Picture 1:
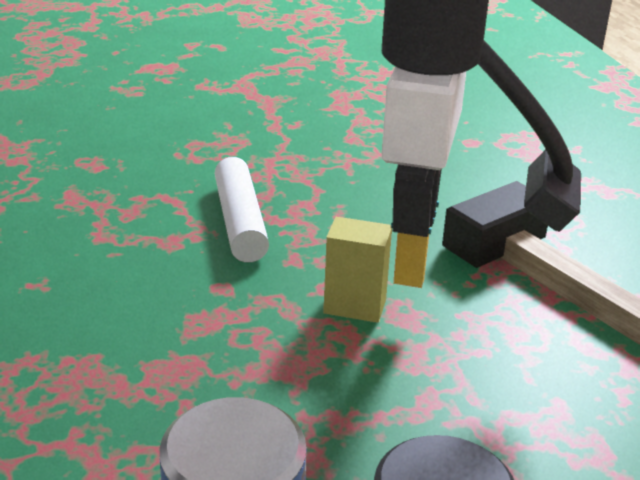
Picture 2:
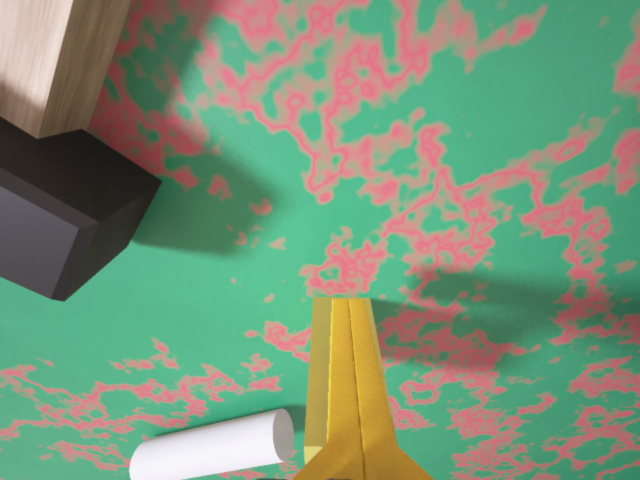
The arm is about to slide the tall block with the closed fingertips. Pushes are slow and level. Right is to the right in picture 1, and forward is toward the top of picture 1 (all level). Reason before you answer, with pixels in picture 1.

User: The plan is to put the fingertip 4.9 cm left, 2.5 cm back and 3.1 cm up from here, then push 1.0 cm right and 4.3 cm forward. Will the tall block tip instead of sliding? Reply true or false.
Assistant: Center of mass: (357, 269)
Path: (348, 264) to (360, 234)
The push is 6.4 cm up, and the edge of the base is 1.6 cm past the center of mass.
Tipping takes table friction over about 0.2, and most tables have more.
Answer: true
